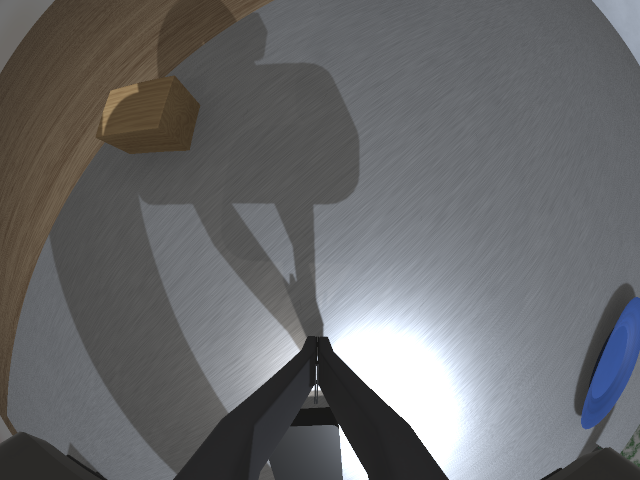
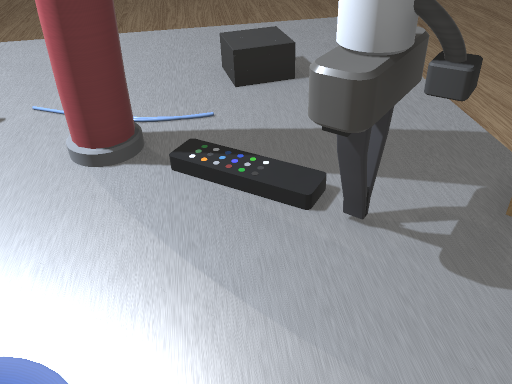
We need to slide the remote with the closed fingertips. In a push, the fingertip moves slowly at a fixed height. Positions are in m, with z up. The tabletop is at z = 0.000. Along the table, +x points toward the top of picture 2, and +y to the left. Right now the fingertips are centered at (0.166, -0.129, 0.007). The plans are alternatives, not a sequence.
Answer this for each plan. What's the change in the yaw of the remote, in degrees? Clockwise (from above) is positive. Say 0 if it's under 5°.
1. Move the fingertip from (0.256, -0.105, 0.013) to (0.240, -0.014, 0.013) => 6
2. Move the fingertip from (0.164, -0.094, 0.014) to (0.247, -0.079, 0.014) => -28
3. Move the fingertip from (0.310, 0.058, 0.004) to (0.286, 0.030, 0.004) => 0
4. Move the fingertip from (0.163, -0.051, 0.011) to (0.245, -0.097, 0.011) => -36
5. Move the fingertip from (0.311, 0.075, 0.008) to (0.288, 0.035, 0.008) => 0
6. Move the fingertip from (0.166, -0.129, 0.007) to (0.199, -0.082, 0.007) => 0
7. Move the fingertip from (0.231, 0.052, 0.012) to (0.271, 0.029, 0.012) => 16
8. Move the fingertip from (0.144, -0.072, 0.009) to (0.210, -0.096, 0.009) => -19
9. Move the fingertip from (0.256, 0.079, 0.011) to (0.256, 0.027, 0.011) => 11
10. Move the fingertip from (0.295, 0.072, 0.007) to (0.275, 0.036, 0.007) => 0
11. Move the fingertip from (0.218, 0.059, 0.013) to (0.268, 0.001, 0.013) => 23
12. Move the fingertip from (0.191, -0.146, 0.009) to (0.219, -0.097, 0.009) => 0
